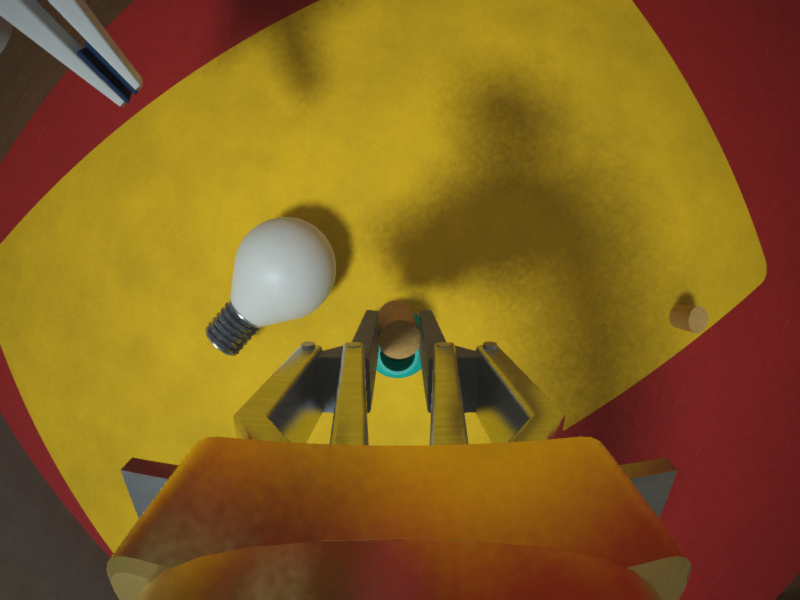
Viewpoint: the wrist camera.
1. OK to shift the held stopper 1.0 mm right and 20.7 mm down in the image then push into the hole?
No. Swing the held stopper's back end 5° left and 18° up in the image, pivoting on its leading end. Then make that move, and guide it straight in.
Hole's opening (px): (397, 354)
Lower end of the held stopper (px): (395, 316)
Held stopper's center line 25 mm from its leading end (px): (399, 339)
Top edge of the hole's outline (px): (397, 337)
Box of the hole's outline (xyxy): [380, 337, 415, 371]
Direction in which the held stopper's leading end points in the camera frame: [-0.08, -0.36, 0.93]
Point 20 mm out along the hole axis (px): (397, 362)
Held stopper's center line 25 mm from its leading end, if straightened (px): (394, 322)
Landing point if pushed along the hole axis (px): (395, 314)
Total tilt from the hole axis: 19°
